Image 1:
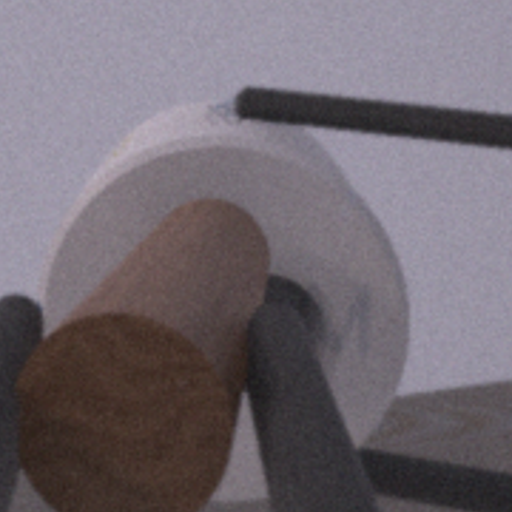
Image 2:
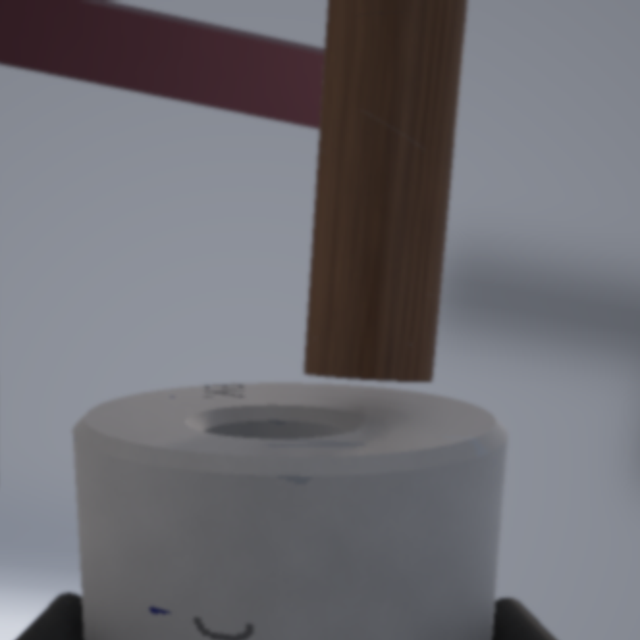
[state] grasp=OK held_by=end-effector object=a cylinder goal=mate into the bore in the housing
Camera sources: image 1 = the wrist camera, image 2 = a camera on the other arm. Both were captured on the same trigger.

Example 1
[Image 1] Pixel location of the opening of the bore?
(264, 338)
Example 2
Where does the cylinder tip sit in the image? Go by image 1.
(210, 257)
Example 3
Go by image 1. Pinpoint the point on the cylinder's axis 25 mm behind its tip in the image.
(194, 286)
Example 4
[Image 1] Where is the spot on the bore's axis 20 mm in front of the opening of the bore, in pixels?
(269, 378)
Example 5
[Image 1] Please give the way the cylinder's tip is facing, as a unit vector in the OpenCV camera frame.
[0.19, 0.00, 0.98]
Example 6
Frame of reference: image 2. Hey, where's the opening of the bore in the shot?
(275, 420)
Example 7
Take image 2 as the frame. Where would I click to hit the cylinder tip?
(367, 377)
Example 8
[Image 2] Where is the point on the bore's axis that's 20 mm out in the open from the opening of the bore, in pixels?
(276, 269)
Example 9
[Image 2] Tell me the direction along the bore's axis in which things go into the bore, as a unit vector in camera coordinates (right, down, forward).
[0.00, 0.97, 0.24]
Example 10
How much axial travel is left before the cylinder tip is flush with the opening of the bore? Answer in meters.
0.0046 m
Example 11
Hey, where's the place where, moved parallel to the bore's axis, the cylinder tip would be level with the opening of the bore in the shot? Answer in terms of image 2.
(366, 408)
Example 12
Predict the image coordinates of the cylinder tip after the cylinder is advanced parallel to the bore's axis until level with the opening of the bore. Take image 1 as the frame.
(210, 251)
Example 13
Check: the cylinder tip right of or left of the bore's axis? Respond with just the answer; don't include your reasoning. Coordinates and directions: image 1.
left
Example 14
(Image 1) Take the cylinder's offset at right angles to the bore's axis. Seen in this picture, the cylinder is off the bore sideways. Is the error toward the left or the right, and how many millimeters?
Toward the left, 8.9 mm
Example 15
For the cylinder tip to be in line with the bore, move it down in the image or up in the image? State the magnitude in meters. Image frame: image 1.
down, 0.0142 m
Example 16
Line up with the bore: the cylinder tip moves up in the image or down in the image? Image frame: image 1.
down
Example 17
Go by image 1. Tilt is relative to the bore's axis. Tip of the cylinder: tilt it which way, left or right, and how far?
5° to the left
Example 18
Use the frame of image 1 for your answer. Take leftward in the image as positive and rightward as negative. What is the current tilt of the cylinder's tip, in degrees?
-5°
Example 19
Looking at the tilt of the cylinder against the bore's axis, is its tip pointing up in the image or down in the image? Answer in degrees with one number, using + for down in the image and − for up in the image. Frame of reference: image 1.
3
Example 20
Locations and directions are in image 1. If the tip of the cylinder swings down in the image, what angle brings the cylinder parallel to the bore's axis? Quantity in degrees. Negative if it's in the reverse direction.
-3
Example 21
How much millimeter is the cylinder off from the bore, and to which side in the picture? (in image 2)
12.8 mm to the right
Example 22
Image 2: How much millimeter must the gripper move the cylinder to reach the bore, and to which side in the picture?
12.8 mm to the left
